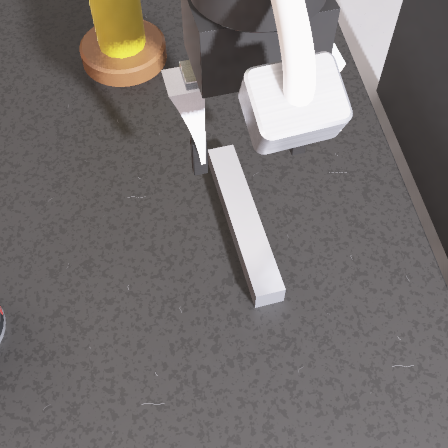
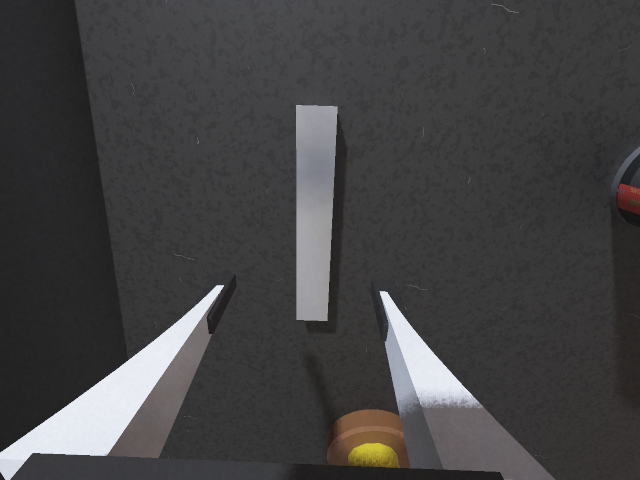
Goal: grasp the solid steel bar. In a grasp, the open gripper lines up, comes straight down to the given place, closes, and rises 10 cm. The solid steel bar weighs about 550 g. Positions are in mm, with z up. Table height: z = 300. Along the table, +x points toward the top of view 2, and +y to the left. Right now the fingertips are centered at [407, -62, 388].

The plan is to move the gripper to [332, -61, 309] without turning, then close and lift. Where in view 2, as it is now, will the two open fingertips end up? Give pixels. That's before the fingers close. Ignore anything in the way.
[271, 309] and [350, 312]

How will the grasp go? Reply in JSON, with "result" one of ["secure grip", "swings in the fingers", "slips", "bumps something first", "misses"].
{"result": "swings in the fingers"}
